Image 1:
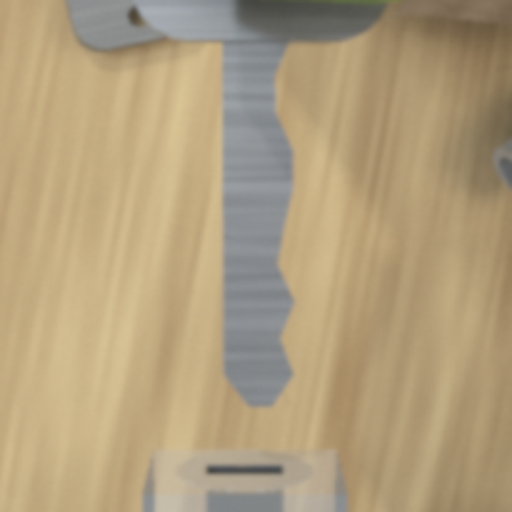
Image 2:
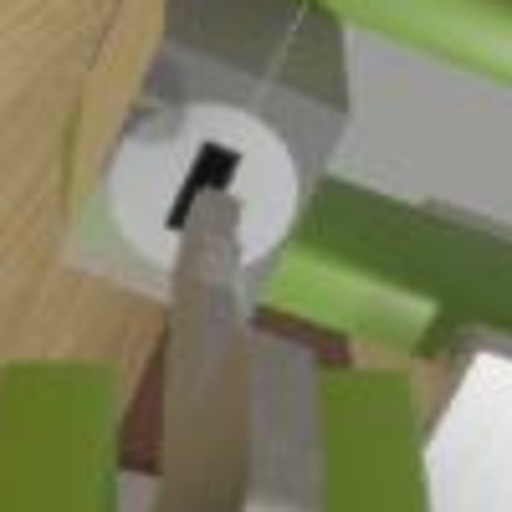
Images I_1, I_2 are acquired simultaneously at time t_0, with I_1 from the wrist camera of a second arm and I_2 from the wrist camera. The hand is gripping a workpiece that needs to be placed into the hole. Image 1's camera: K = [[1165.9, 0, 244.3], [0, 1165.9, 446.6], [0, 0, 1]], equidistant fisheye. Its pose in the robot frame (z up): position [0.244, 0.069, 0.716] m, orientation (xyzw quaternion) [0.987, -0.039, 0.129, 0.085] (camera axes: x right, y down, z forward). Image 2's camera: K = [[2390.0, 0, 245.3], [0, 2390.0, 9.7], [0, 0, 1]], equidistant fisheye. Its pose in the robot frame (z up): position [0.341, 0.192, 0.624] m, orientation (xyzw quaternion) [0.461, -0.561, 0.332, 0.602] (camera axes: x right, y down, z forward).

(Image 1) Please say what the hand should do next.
Twist the workpiece 3 degrees clockwise, as seen from its back end. Shift the workpiece 1 mm left. Then guide it straight in.
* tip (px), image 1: [259, 404]
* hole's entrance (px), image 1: [244, 470]
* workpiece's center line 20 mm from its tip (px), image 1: [260, 182]
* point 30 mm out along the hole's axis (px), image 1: [244, 140]
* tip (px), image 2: [209, 212]
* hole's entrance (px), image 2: [203, 190]
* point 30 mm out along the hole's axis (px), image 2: [195, 414]
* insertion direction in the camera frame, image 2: [0.00, -0.35, 0.94]
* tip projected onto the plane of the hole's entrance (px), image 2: [210, 172]
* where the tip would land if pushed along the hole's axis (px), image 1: [259, 470]

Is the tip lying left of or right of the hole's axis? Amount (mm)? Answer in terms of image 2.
0 mm
